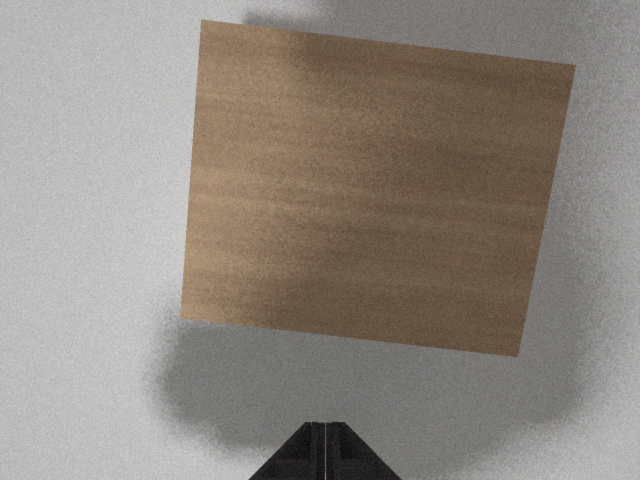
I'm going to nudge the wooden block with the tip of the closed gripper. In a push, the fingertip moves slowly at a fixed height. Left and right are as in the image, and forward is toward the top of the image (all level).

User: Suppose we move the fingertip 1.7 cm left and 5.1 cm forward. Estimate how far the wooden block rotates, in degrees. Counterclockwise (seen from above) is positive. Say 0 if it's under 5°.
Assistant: -19
